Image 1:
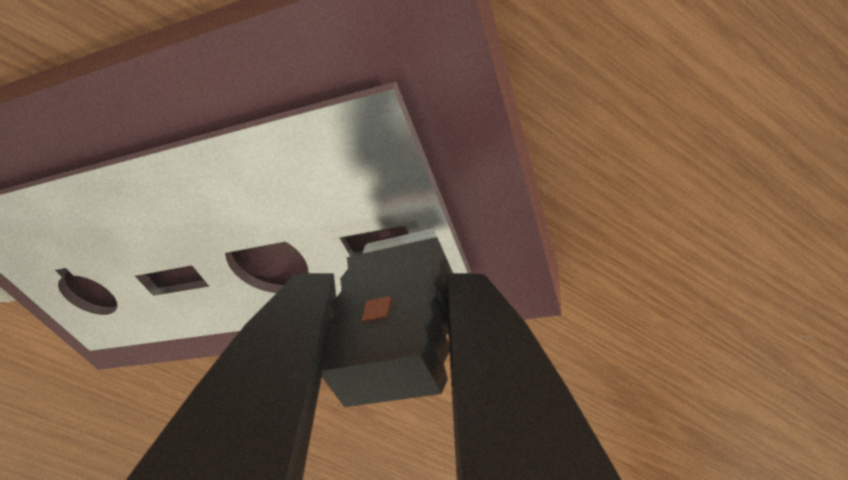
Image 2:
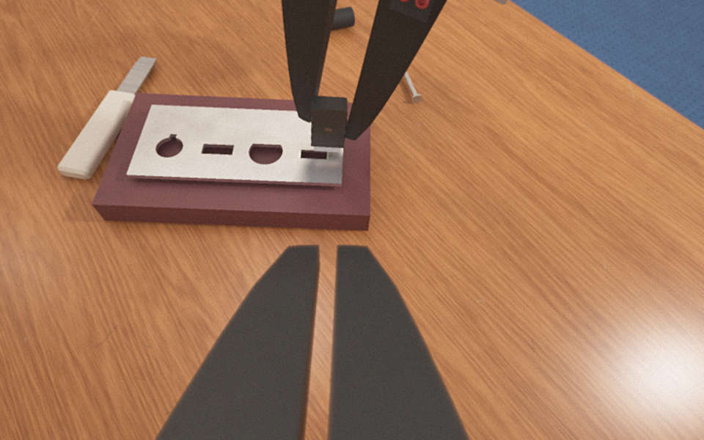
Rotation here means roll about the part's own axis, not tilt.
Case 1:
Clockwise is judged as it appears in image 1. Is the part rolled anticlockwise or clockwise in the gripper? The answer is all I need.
Anticlockwise

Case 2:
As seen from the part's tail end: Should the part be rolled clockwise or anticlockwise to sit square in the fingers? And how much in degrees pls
20° clockwise

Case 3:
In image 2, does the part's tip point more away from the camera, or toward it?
Away
